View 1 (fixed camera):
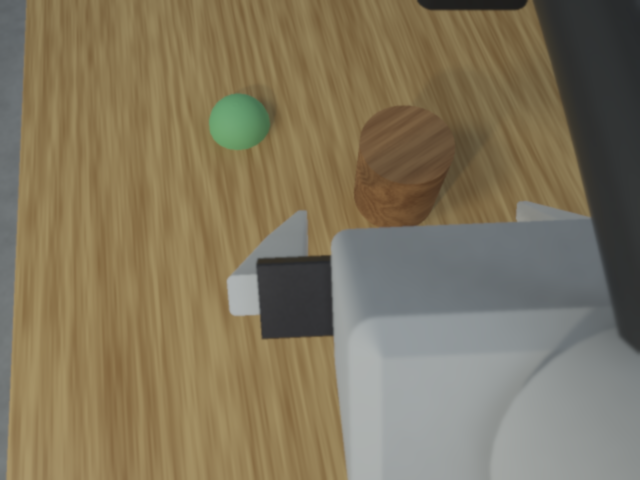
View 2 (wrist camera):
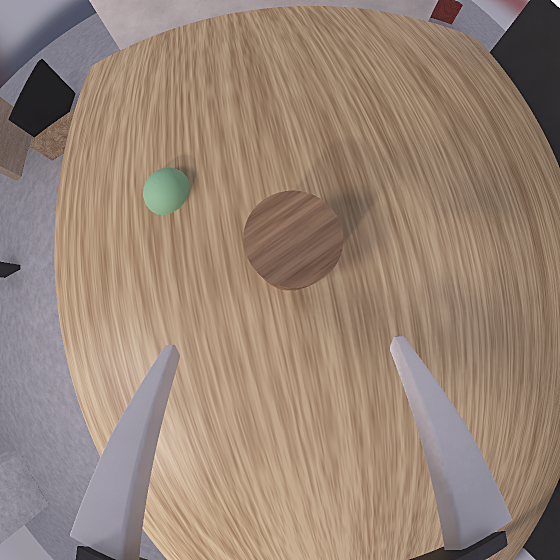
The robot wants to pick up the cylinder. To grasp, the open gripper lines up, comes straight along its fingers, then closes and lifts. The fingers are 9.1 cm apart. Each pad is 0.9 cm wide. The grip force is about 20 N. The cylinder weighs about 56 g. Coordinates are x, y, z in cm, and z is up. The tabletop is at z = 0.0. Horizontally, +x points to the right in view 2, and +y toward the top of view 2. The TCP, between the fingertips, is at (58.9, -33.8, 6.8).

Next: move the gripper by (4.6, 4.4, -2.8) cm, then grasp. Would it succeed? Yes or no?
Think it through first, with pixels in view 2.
Open fingertips: (285, 256) and (438, 254)
Their height above the table: 4.0 cm
Way in: a finger hits the cylinder at (285, 283).
Answer: No

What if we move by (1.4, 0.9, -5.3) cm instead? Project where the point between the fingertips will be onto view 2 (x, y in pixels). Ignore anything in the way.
(306, 316)

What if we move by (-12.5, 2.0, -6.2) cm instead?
(117, 297)

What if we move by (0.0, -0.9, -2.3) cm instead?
(284, 357)

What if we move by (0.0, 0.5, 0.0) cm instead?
(284, 338)

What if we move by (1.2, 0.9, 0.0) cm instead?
(314, 326)

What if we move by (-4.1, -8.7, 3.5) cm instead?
(187, 546)

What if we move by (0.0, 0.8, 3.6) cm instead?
(286, 347)

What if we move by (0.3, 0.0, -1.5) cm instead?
(290, 343)
